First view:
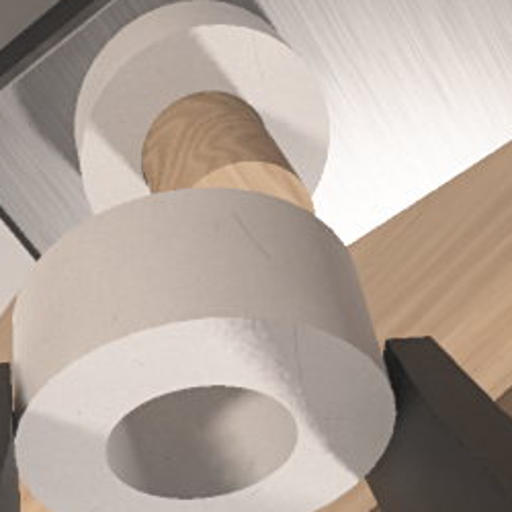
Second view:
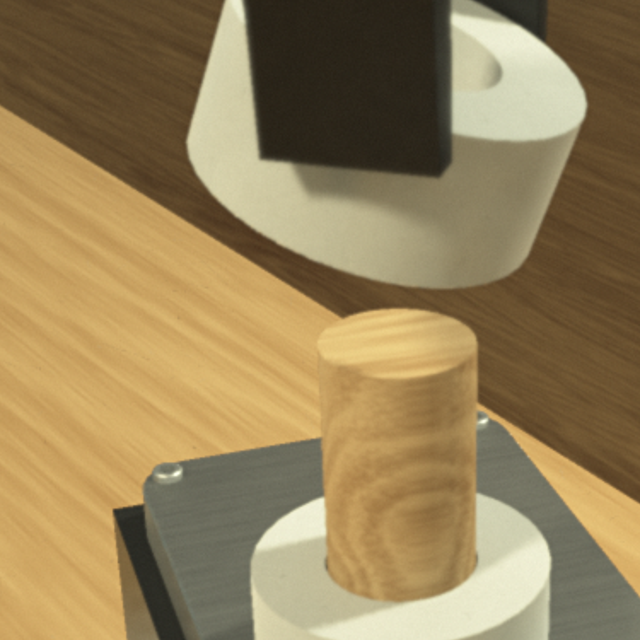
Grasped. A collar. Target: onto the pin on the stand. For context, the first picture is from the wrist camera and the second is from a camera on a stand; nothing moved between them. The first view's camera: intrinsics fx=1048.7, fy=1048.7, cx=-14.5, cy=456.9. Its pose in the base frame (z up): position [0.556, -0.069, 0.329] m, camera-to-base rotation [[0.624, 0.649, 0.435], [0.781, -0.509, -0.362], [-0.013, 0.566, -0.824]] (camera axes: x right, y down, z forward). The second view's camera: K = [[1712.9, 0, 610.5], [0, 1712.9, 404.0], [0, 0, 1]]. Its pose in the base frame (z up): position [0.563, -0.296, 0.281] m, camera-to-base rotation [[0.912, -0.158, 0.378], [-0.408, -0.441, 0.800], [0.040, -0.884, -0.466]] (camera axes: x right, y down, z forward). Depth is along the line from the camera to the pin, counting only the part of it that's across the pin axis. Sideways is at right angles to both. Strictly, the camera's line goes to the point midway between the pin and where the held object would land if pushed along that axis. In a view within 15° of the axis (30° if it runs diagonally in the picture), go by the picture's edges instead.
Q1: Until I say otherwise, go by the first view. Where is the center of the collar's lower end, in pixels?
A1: (182, 320)
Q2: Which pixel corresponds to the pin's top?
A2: (242, 233)
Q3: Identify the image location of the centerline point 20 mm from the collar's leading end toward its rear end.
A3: (199, 437)
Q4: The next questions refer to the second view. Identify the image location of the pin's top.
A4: (397, 342)
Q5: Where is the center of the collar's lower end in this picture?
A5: (363, 188)
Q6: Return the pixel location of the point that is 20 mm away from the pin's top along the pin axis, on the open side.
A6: (394, 214)
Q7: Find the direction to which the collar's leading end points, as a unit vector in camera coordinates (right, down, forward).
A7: [-0.36, 0.79, 0.50]
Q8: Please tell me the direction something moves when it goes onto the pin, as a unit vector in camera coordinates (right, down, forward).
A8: [-0.04, 0.88, 0.47]
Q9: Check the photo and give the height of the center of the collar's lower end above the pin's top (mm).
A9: 29 mm
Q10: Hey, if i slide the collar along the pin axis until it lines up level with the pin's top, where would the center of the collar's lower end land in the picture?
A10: (369, 382)
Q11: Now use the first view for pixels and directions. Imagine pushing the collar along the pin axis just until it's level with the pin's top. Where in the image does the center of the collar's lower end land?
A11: (156, 238)
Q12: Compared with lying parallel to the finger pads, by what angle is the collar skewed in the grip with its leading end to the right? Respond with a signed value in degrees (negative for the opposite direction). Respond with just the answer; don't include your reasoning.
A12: +1
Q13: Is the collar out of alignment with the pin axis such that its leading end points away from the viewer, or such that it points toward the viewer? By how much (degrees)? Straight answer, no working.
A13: Toward, 18°
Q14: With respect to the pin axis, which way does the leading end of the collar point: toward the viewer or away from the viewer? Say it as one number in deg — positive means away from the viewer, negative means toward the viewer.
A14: -18
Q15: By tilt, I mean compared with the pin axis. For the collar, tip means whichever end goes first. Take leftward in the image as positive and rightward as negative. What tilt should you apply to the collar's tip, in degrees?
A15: 8°
